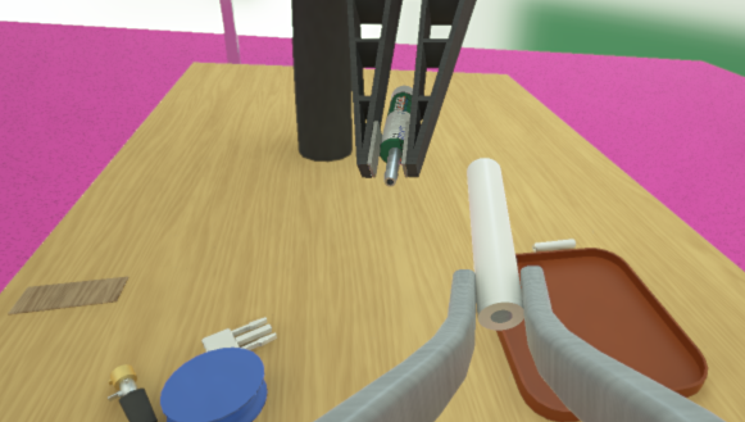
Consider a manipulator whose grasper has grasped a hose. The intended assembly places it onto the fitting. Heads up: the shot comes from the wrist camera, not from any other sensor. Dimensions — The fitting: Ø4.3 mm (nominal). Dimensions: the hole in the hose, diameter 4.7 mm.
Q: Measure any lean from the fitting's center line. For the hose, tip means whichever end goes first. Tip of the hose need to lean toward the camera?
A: No
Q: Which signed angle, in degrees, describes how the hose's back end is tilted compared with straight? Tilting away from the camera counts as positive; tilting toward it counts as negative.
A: +7°
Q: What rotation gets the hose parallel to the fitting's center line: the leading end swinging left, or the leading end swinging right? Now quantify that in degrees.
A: 1° right
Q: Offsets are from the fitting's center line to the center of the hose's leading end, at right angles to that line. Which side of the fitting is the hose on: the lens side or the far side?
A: the lens side
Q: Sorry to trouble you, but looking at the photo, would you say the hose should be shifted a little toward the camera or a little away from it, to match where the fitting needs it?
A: away
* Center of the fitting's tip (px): (390, 182)
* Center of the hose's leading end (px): (483, 171)
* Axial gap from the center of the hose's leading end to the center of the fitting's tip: 2.6 mm
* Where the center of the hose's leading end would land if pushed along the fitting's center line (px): (483, 166)
